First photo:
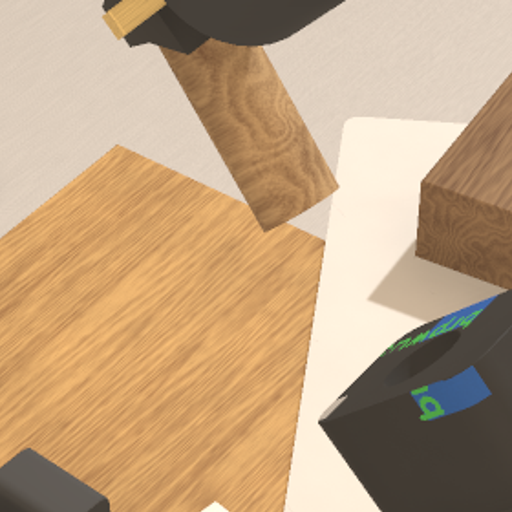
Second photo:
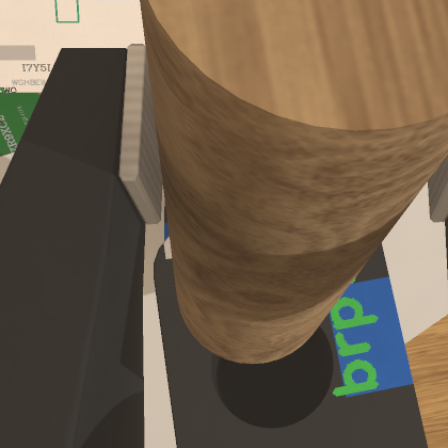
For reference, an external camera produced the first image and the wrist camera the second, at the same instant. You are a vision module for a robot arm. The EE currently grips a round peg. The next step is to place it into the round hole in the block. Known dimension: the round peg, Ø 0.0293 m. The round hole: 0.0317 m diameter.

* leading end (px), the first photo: x=301, y=209
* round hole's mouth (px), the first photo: x=422, y=358
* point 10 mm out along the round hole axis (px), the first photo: x=405, y=334
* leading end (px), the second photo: x=253, y=287
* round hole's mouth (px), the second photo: x=272, y=364
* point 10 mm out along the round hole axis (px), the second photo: x=271, y=359
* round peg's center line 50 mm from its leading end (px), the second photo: x=272, y=214
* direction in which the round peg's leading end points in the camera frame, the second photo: [-0.12, 0.34, 0.93]
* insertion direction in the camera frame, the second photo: [-0.02, 0.34, 0.94]
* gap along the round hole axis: 64.4 mm
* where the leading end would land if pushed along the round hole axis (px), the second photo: x=264, y=338
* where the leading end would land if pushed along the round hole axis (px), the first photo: x=407, y=364
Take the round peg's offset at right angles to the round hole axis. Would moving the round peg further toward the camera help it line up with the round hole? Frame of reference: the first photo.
Yes
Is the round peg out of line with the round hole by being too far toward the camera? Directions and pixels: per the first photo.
No
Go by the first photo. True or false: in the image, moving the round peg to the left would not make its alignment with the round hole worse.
False
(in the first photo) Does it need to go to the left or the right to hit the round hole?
right
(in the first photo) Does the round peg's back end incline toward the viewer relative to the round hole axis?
no
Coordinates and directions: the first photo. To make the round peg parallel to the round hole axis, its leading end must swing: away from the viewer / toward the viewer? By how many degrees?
away, 3°
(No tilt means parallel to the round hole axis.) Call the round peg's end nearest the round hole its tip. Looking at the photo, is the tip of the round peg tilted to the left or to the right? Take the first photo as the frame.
To the left.
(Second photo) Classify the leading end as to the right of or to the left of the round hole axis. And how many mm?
left, 2.2 mm
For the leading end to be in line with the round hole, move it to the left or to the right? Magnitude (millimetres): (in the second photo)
right, 2.2 mm
